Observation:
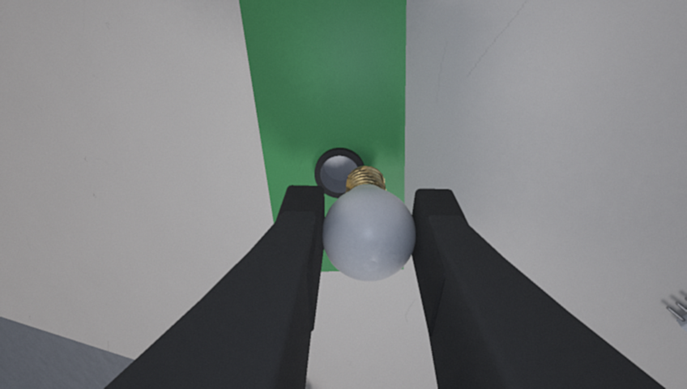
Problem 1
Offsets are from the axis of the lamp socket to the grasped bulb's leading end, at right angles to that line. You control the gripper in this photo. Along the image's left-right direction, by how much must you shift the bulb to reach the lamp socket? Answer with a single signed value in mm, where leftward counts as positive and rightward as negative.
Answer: +8 mm
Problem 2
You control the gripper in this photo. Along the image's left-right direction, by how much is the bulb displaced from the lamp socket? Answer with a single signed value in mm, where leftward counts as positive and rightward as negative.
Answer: -8 mm
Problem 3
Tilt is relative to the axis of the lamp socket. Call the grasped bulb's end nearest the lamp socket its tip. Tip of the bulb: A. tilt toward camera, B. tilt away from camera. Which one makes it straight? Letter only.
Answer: B
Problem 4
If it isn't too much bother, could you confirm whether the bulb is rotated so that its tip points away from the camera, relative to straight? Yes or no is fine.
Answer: No
